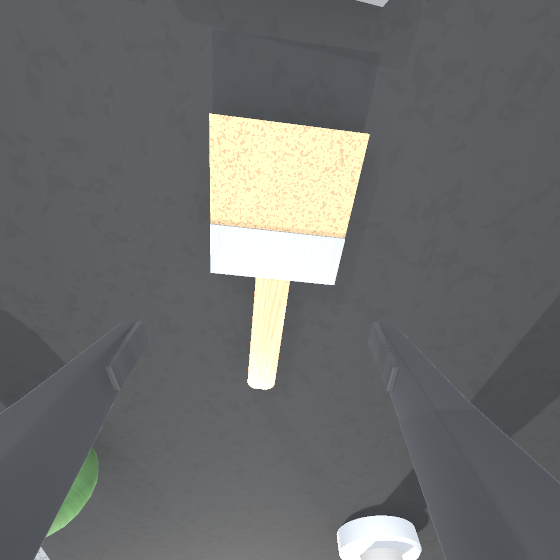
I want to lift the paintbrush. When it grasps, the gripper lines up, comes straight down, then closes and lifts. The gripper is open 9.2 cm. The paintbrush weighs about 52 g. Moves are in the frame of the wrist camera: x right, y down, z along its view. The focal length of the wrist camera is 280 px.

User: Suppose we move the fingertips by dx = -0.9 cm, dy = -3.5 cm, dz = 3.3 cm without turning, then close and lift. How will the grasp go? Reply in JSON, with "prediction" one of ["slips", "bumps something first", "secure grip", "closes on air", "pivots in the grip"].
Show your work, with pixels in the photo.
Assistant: Open fingertips: (158, 254) and (332, 254)
Their height above the table: 0.5 cm
Way in: a finger hits the paintbrush at (338, 267).
Answer: {"prediction": "bumps something first"}

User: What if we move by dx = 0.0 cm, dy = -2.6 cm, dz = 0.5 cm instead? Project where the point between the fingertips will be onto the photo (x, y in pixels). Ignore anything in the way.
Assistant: (258, 269)
